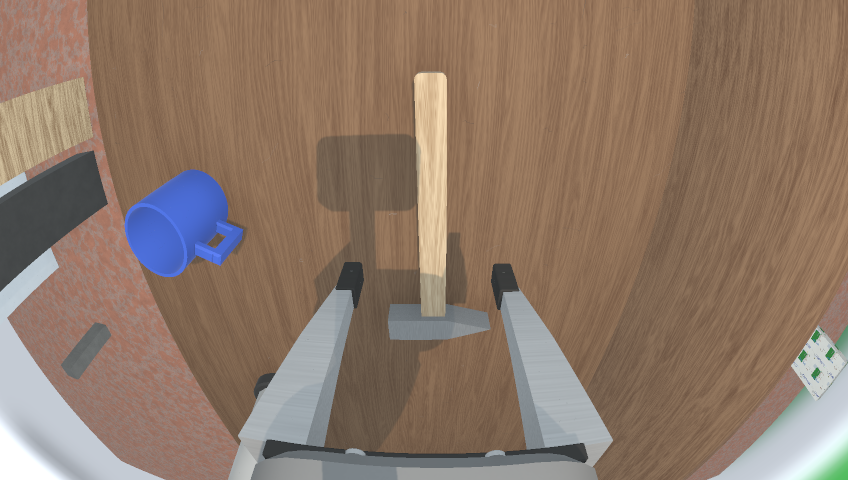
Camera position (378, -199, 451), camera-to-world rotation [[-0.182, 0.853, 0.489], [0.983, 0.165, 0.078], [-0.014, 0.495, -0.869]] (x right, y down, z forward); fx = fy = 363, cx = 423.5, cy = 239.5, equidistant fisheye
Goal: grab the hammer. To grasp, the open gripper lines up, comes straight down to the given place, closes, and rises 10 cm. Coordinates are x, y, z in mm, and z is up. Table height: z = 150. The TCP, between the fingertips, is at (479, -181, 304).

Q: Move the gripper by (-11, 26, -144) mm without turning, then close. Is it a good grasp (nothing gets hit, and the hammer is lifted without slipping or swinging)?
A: No

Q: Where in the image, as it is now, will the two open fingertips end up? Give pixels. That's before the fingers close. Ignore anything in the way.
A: (423, 168) and (498, 169)

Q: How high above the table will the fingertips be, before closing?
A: 10 mm

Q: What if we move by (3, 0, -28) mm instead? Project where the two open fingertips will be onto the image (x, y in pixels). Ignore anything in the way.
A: (370, 247) and (483, 248)

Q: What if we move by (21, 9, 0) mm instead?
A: (377, 306) and (497, 307)

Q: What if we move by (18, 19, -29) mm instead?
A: (399, 273) and (506, 274)

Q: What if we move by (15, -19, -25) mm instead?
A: (336, 263) and (446, 264)
